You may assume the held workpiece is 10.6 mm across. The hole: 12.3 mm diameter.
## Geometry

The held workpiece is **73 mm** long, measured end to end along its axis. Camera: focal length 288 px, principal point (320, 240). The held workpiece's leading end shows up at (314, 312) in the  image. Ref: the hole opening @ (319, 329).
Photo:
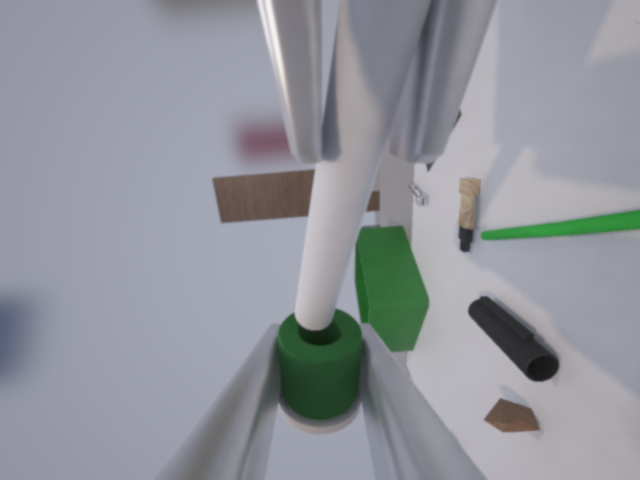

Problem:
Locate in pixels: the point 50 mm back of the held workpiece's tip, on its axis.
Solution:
(352, 141)
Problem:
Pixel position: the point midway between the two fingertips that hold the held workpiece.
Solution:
(359, 157)
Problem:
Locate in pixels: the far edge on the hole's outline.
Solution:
(319, 315)
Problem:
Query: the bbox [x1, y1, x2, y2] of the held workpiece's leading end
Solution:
[295, 297, 332, 330]
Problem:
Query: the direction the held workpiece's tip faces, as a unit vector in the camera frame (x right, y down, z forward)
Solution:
[-0.14, 0.73, 0.67]
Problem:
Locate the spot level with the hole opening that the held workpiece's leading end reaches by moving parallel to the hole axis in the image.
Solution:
(314, 321)
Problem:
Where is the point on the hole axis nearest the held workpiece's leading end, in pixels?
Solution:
(319, 320)
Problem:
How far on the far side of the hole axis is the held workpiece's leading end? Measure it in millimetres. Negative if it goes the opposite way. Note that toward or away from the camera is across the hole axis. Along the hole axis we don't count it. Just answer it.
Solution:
+3
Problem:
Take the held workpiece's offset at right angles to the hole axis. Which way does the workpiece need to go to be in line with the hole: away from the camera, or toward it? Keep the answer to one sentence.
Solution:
It needs to go toward the camera.
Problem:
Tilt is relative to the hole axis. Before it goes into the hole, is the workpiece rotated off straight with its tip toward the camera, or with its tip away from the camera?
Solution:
It's rotated with its tip away from the camera.
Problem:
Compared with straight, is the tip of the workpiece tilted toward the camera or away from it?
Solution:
The tip is tilted 20° away from the camera.
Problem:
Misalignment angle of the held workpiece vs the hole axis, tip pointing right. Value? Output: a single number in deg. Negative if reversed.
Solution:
-8
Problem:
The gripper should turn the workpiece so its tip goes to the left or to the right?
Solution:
So the tip goes to the right.
